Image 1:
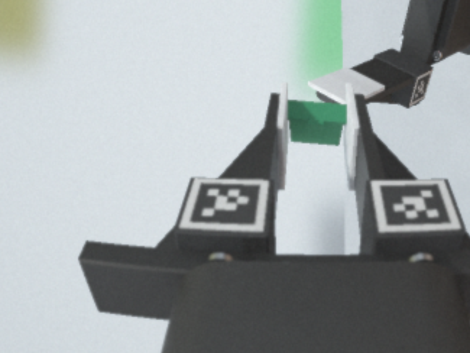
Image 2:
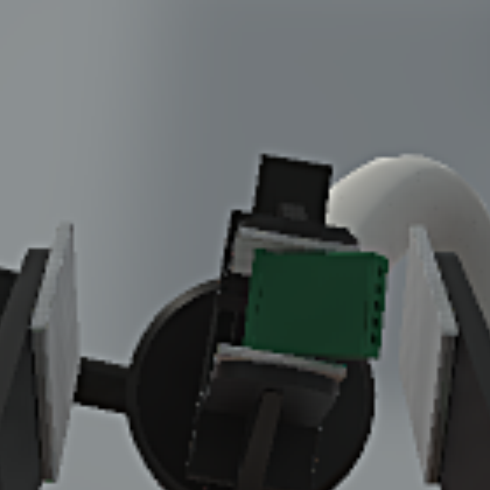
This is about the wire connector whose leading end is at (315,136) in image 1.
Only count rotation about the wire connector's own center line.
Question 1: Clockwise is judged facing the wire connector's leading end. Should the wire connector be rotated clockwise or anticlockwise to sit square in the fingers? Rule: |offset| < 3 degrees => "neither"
Clockwise
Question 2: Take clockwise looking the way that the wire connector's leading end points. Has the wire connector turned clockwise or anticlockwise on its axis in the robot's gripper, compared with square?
Clockwise
